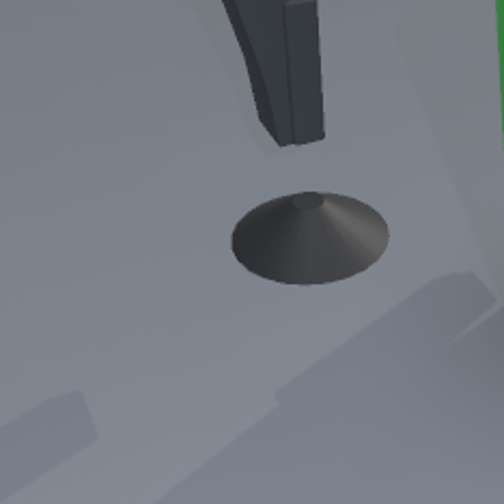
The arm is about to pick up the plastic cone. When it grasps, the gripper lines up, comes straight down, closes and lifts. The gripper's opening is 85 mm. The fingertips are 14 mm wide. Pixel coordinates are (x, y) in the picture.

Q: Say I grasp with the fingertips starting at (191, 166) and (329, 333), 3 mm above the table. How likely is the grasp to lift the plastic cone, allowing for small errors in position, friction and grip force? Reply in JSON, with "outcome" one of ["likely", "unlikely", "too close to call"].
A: {"outcome": "unlikely"}
